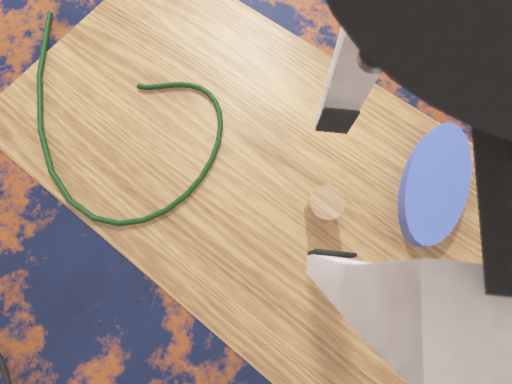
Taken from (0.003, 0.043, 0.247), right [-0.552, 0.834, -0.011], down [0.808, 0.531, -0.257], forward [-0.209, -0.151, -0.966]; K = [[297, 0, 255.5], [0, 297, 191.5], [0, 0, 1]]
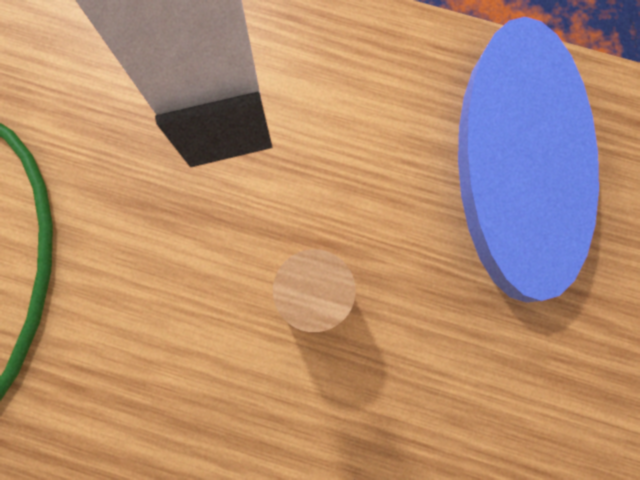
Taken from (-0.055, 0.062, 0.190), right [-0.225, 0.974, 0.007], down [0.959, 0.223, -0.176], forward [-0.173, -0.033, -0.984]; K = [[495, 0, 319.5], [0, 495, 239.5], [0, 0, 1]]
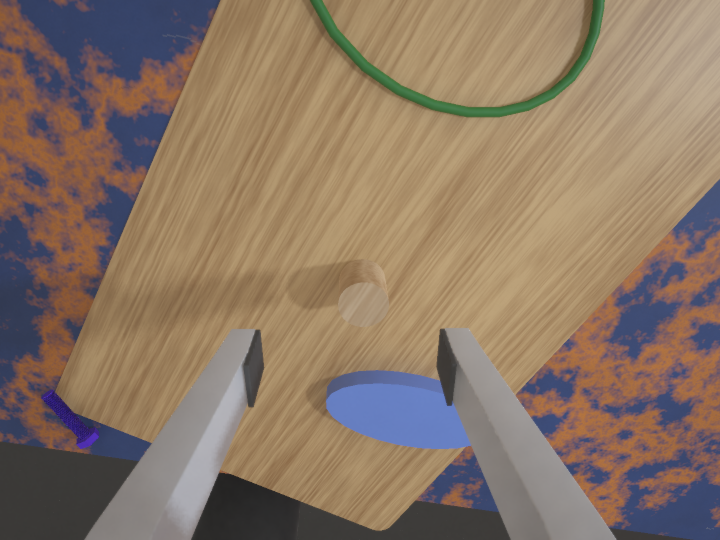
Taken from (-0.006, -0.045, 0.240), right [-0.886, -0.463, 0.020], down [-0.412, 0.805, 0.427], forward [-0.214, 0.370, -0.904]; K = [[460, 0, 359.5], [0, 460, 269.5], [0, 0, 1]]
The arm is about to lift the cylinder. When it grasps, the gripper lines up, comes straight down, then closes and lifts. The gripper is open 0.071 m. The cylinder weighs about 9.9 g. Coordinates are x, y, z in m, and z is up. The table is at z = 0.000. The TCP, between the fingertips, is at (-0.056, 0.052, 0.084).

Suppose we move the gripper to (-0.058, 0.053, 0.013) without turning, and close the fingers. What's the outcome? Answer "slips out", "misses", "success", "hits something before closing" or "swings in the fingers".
success

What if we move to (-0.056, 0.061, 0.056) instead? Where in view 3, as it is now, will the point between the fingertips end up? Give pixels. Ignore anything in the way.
(341, 328)

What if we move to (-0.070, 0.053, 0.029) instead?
(373, 299)

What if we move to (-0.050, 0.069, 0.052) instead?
(323, 332)

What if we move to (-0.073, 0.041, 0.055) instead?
(393, 308)

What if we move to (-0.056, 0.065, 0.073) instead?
(336, 354)

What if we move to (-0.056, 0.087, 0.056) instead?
(317, 369)

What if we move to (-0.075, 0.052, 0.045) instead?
(384, 316)
